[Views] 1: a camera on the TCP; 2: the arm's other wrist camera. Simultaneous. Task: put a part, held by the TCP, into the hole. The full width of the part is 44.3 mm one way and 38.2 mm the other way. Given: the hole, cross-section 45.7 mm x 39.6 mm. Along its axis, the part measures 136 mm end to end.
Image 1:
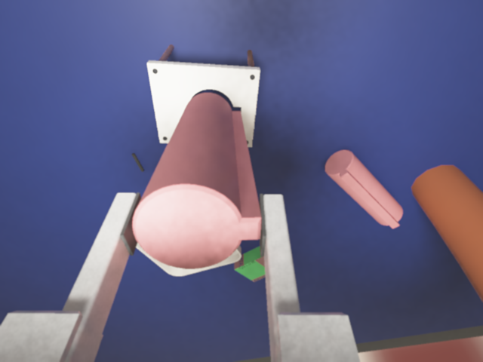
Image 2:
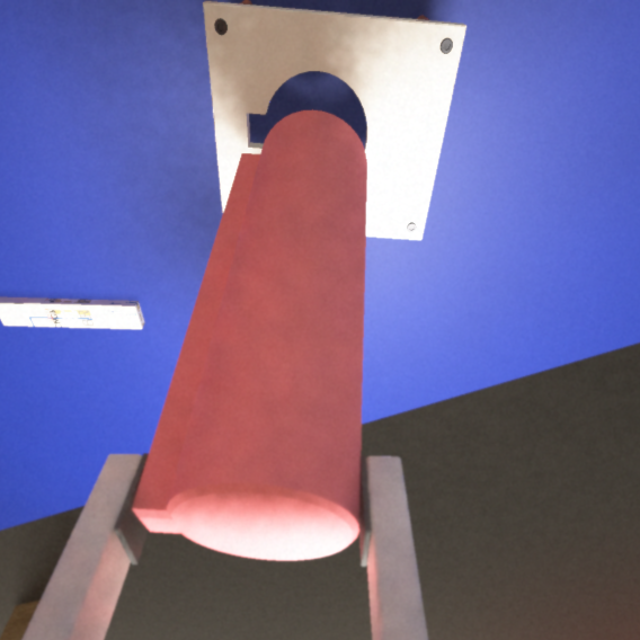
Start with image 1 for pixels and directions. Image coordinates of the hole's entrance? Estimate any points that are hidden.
[211, 111]
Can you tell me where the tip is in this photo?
[208, 117]
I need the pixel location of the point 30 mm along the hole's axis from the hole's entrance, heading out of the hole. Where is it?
[208, 129]
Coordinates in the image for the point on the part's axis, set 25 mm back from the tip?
[206, 127]
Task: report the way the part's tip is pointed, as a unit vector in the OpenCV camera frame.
[-0.06, -0.50, 0.86]
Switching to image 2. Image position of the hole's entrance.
[315, 135]
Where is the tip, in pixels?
[314, 168]
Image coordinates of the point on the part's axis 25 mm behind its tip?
[308, 209]
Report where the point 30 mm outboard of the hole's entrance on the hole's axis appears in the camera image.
[313, 161]
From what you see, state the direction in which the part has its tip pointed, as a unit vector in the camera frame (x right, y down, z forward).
[0.06, -0.84, 0.54]
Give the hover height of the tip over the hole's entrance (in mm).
20.2
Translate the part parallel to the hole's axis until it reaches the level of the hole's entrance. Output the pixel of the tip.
[316, 151]
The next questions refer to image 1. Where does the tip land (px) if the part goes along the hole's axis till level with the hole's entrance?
[210, 105]
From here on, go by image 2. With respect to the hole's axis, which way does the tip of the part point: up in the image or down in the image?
up
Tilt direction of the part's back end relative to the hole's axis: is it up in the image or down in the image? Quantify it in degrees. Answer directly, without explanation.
11° down
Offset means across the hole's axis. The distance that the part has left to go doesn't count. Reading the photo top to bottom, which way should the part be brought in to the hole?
Toward the top
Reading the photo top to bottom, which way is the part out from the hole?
Toward the bottom
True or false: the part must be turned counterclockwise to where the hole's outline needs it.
False
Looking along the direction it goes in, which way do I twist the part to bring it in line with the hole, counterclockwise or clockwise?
Twist it 3° clockwise.
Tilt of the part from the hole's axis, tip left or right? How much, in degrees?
3° right
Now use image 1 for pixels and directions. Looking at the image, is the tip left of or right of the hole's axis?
left
